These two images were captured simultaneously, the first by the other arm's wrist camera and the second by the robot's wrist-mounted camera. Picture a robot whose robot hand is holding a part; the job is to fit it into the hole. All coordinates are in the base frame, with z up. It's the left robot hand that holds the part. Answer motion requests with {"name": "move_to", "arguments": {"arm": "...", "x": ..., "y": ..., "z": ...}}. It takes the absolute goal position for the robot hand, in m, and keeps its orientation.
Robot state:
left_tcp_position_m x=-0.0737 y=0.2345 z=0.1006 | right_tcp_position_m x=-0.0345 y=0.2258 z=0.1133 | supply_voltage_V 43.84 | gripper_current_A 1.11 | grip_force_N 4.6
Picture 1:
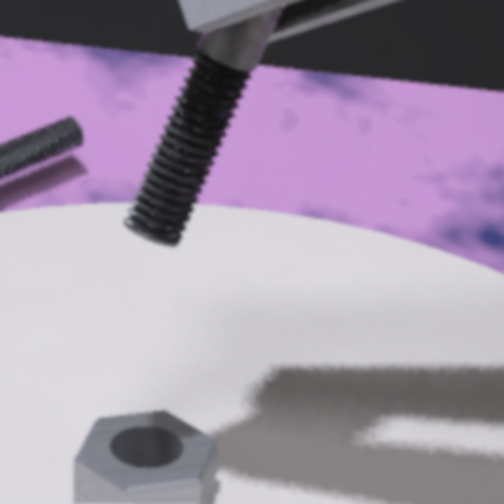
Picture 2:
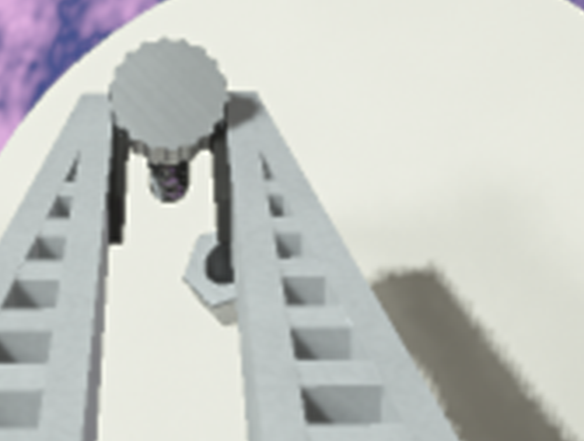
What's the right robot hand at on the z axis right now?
0.1133
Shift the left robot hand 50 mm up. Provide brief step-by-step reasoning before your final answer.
Now at x=-0.0737 y=0.2345 z=0.1006
Move by x=0.0000 y=0.0000 z=0.0500
x: -0.0737 + 0.0000 = -0.0737
y: 0.2345 + 0.0000 = 0.2345
z: 0.1006 + 0.0500 = 0.1506
Answer: {"name": "move_to", "arguments": {"arm": "left", "x": -0.0737, "y": 0.2345, "z": 0.1506}}
